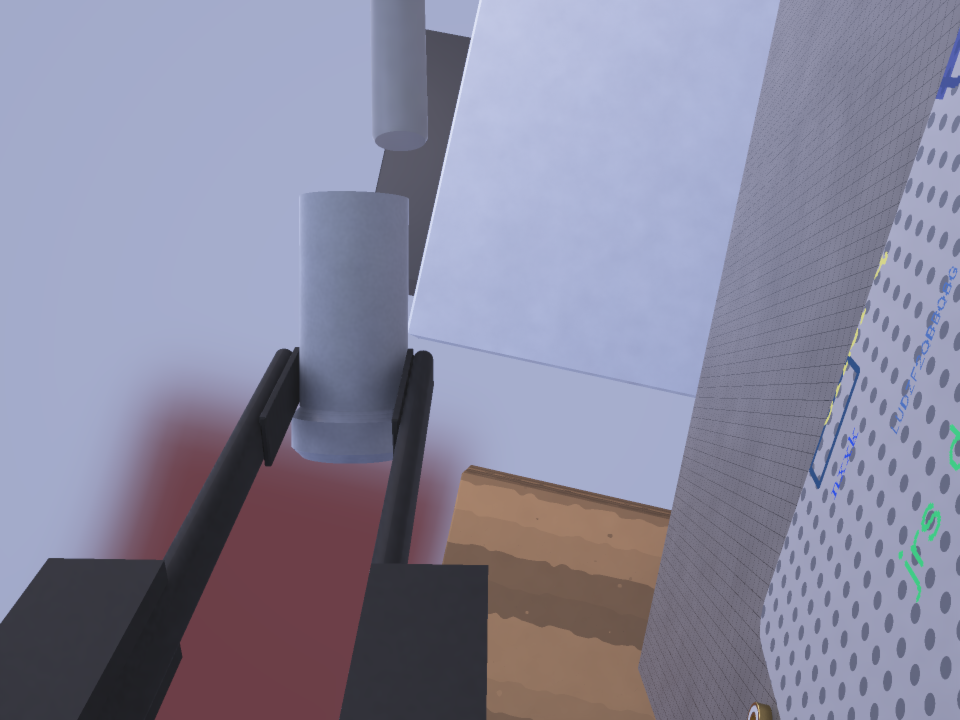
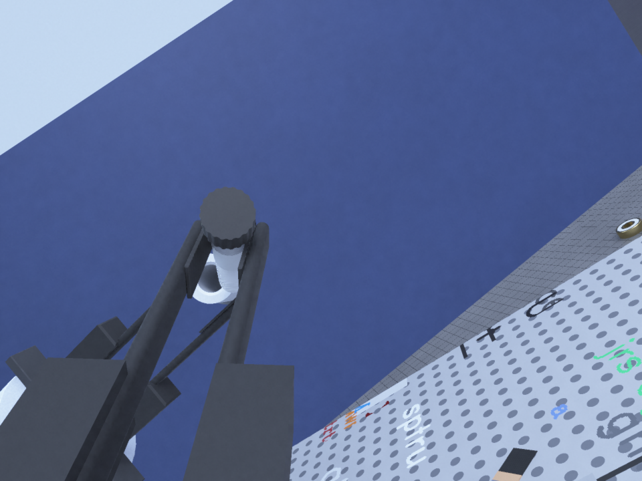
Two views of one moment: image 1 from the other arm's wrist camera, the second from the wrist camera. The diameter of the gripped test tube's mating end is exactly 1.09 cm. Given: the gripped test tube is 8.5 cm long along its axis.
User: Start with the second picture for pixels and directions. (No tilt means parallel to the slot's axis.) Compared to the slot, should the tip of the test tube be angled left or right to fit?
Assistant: Right.
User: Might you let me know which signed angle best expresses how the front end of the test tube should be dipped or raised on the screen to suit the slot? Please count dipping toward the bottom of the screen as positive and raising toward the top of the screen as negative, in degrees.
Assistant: -10°
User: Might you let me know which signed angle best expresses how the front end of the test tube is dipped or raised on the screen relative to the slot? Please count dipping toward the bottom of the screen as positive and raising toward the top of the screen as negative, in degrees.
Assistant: +10°
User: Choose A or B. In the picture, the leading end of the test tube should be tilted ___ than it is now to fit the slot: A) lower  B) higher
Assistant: B
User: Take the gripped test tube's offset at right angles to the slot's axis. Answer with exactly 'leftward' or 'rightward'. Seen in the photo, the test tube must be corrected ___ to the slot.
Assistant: leftward
